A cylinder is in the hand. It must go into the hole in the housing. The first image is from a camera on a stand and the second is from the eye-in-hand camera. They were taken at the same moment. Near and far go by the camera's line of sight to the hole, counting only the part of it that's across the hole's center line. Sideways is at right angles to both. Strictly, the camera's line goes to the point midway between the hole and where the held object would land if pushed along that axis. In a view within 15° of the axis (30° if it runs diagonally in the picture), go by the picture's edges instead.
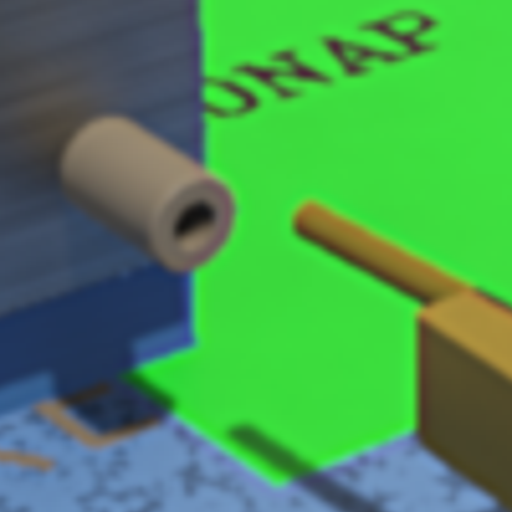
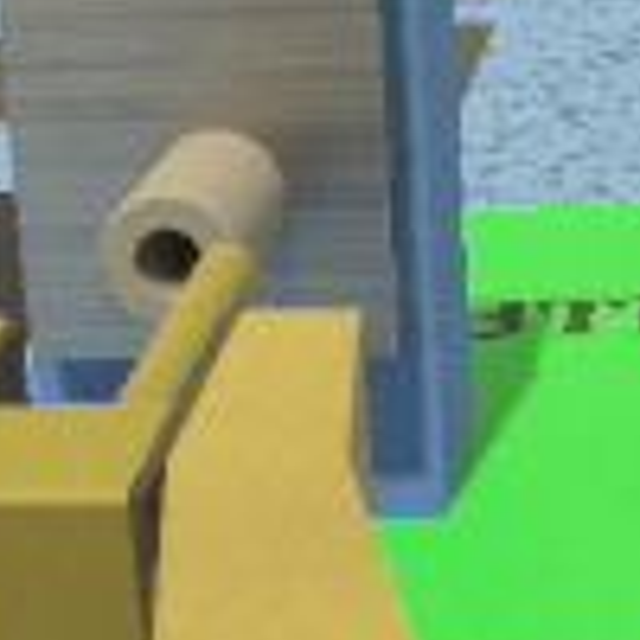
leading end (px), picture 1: [306, 219]
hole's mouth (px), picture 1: [195, 225]
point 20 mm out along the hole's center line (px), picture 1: [305, 297]
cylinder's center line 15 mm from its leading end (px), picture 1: [398, 269]
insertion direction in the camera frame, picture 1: [-0.56, -0.32, 0.76]
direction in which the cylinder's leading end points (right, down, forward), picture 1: [-0.60, -0.29, 0.75]
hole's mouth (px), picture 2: [168, 264]
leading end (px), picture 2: [228, 270]
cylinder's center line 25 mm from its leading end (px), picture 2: [162, 388]
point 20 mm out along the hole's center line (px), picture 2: [102, 353]
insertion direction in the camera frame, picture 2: [0.00, -0.37, 0.93]
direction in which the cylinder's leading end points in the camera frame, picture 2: [-0.04, -0.35, 0.94]
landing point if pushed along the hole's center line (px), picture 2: [256, 227]
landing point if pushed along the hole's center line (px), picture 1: [249, 184]

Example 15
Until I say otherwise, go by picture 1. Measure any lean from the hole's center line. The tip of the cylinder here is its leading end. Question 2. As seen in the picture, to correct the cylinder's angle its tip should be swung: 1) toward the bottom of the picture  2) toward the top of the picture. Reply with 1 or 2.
2

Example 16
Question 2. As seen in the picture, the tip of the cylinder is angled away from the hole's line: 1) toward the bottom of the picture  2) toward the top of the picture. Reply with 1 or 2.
1

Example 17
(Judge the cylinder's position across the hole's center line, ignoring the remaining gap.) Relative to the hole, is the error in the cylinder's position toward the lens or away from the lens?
Away from the lens

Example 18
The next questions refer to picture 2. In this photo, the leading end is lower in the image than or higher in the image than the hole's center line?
higher
